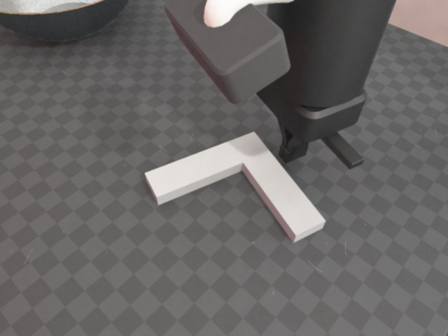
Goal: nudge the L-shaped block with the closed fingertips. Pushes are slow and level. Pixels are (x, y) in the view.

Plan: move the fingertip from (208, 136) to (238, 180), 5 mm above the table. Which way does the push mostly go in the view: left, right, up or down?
down

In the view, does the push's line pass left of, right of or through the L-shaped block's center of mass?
Through it

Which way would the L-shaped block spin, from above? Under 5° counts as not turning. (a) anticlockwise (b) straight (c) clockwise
b
